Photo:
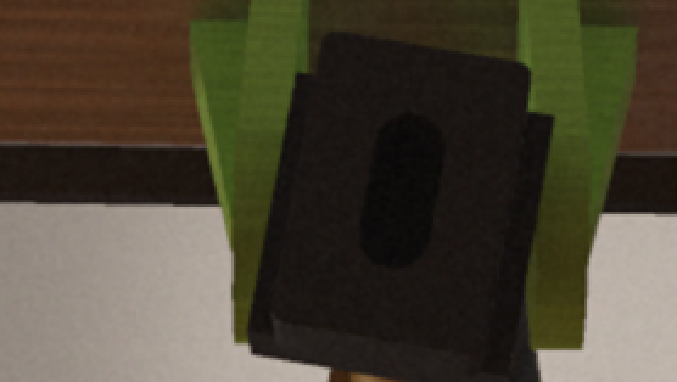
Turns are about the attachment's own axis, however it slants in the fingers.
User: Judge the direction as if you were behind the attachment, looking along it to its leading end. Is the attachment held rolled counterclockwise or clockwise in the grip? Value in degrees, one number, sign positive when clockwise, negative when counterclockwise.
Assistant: -9

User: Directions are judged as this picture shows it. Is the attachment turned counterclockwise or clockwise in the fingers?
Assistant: clockwise

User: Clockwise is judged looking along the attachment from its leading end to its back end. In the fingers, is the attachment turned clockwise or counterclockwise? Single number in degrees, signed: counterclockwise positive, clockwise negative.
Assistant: -9
